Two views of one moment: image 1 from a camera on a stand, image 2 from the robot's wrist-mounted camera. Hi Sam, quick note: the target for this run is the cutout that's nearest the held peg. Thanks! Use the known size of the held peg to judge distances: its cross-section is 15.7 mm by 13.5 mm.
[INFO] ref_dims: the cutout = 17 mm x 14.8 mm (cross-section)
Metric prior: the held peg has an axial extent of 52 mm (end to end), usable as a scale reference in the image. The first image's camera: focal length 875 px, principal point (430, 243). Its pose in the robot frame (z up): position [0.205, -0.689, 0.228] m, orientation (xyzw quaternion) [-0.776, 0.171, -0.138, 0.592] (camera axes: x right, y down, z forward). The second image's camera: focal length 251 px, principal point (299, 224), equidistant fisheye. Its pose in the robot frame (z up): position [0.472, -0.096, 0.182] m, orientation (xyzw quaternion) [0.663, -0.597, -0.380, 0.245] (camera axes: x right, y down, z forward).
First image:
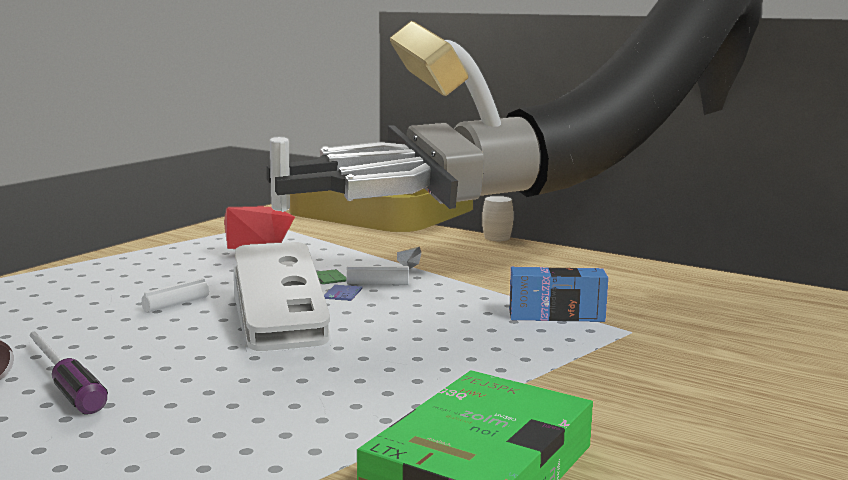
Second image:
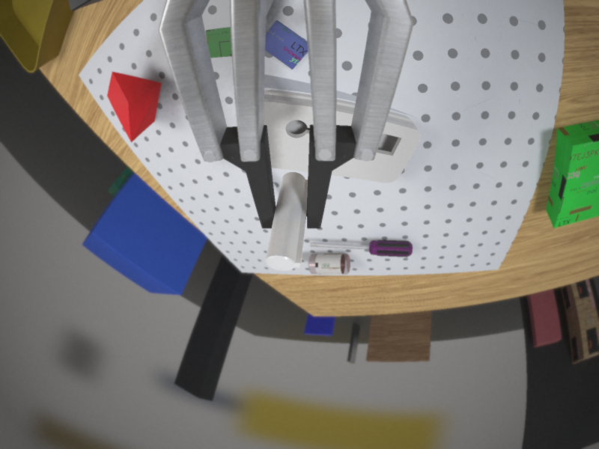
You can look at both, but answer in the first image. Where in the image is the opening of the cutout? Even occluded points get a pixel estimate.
(288, 260)

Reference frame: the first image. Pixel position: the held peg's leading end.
(280, 208)

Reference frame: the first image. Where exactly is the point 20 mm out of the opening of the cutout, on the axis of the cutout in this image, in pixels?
(288, 237)

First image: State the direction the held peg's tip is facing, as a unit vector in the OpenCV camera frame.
[-0.04, 0.93, 0.37]

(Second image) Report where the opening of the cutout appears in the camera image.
(296, 129)

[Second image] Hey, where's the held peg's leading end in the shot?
(294, 180)

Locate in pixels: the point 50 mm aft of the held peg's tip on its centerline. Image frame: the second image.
(281, 259)

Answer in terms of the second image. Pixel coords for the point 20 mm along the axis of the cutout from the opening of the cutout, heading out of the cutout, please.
(296, 146)

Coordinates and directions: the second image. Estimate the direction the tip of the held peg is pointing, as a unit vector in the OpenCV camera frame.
[0.10, -0.80, 0.59]

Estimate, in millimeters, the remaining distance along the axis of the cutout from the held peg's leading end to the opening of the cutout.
44.4 mm

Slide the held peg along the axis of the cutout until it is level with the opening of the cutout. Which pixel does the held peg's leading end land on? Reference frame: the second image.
(295, 135)

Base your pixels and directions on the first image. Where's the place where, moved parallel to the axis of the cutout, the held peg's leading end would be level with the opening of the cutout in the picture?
(281, 260)

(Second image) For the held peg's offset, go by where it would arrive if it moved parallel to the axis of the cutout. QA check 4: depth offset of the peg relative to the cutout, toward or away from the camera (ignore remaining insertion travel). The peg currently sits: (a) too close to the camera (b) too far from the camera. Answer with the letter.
b

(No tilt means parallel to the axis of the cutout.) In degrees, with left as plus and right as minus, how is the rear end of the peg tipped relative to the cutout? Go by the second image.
+5.8°

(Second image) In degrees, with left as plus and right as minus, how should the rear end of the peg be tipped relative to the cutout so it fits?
-5.8°

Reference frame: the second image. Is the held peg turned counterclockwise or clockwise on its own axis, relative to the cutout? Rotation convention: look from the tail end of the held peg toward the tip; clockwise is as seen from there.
Counterclockwise

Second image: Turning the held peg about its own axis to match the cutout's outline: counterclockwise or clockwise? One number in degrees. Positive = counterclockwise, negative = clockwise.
-9.1

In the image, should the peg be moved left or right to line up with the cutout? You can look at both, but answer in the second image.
Right

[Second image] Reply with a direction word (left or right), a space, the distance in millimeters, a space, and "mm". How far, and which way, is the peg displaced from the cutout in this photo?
left 1.0 mm

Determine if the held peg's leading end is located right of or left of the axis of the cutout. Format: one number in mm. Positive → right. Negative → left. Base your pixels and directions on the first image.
-5.2

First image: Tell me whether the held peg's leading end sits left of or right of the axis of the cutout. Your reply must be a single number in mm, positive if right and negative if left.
-5.2

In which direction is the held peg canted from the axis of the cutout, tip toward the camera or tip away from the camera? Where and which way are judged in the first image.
Toward
